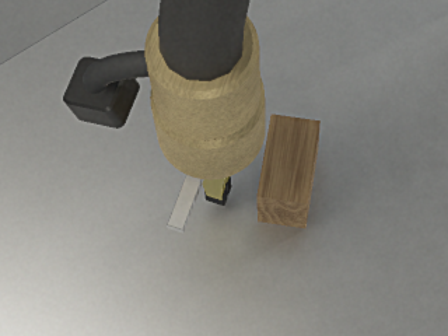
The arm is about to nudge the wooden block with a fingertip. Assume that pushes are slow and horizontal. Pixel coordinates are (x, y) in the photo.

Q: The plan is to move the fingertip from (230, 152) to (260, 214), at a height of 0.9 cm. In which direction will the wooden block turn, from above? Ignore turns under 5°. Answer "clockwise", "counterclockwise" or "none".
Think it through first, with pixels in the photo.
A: In the photo, it goes mostly down.
The center of mass is at (288, 171). Projected to the push's height, it's at (288, 179).
The push's line passes left of the center of mass.
Pushing down, left of the center of mass, turns it counterclockwise.
Answer: counterclockwise
